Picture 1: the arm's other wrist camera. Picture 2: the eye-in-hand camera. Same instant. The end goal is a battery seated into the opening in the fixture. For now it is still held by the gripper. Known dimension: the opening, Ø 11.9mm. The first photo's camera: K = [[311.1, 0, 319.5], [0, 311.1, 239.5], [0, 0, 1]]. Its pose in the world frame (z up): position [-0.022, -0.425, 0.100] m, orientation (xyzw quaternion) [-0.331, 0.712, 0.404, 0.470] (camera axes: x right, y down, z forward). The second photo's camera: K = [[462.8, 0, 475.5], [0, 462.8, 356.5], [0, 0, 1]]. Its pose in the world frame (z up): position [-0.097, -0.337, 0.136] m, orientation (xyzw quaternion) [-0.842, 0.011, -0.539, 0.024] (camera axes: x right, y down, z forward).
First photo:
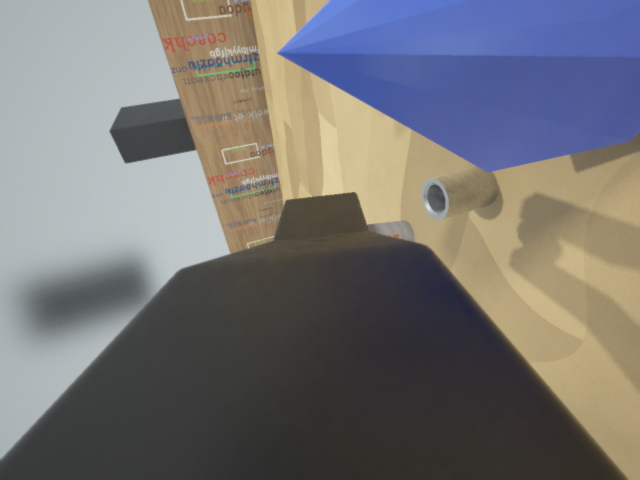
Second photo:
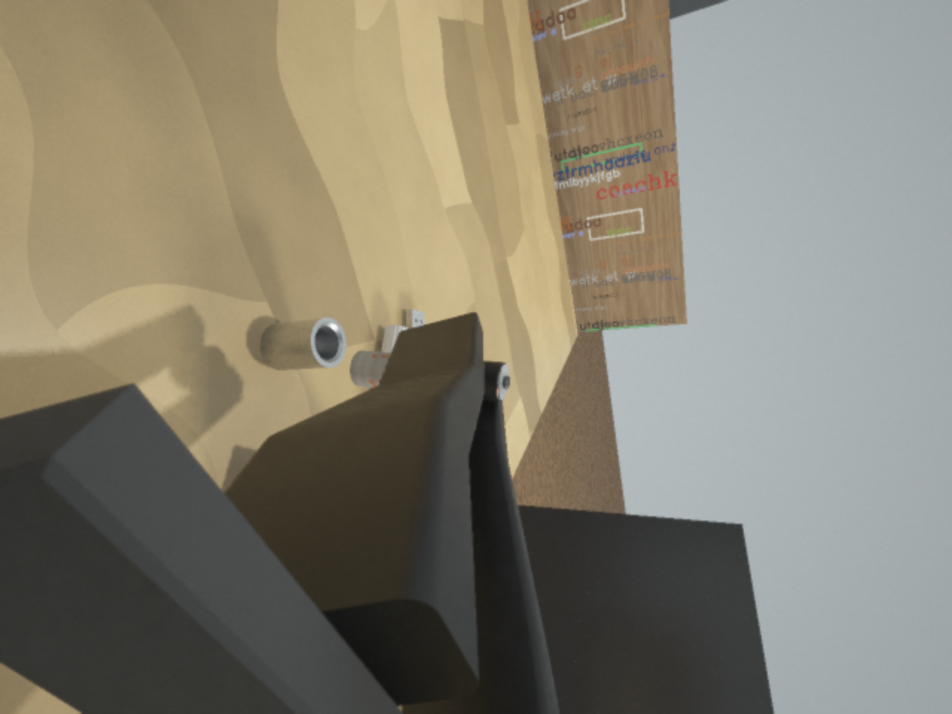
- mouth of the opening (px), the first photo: (434, 199)
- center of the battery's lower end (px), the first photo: (406, 235)
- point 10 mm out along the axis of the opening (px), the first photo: (412, 205)
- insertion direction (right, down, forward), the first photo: [0.94, -0.26, 0.23]
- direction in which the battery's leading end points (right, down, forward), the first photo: [0.95, -0.11, 0.30]
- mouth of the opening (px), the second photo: (329, 342)
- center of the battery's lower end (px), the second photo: (359, 368)
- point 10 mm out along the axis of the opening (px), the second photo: (352, 340)
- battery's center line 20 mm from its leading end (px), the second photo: (421, 374)
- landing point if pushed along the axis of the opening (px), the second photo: (296, 371)
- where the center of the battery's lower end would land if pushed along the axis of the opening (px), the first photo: (465, 217)
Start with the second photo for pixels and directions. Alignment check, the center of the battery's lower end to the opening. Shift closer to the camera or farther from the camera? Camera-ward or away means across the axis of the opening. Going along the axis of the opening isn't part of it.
farther
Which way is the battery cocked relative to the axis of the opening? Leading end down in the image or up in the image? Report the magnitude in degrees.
8 degrees up
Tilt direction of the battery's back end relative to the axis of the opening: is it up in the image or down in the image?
down
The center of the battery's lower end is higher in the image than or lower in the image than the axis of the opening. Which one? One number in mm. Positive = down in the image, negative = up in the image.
8.7
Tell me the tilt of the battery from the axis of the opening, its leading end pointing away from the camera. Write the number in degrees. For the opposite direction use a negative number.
-6
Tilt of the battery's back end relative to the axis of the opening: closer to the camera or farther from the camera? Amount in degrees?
6 degrees farther
